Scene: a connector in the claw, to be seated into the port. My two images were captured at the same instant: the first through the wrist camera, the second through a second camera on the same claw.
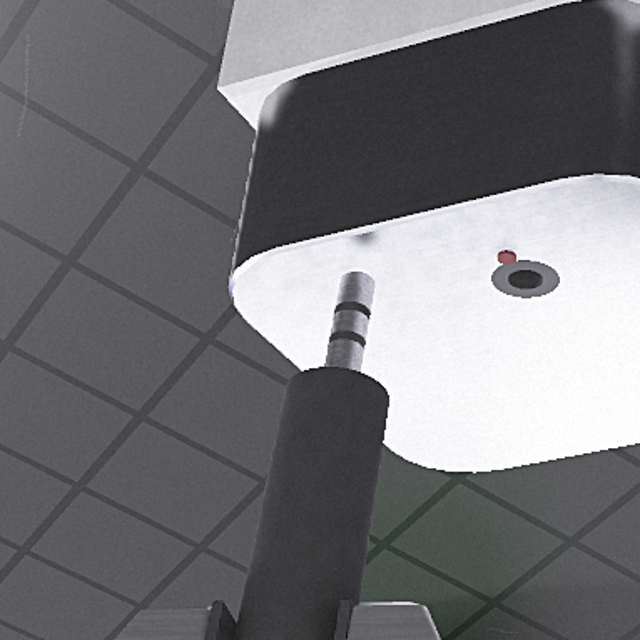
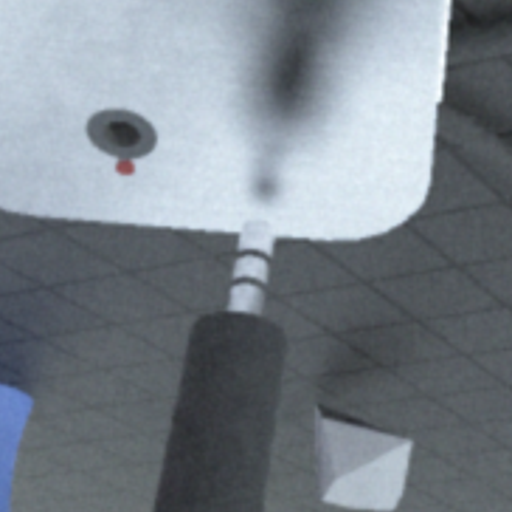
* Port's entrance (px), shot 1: (525, 279)
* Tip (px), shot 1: (358, 278)
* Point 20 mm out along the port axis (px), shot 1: (519, 453)
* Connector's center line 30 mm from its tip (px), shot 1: (310, 549)
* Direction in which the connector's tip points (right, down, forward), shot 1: [0.00, -0.75, 0.66]
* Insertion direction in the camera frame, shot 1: [-0.03, -0.80, 0.60]
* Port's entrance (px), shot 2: (121, 133)
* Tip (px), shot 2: (259, 226)
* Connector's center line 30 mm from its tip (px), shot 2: (213, 485)
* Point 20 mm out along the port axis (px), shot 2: (74, 286)
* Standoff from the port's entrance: 2 mm
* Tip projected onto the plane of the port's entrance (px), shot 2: (262, 210)
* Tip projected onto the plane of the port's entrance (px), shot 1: (360, 259)
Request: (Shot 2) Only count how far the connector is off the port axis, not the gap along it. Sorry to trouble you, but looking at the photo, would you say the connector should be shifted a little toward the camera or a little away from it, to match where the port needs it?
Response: toward
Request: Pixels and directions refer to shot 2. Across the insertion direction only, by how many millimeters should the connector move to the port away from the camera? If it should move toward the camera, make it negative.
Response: -6 mm
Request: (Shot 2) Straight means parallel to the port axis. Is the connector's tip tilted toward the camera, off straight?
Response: Yes.
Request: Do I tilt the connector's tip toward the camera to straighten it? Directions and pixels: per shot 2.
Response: No.
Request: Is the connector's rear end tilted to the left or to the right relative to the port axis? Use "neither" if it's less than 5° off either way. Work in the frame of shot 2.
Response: neither
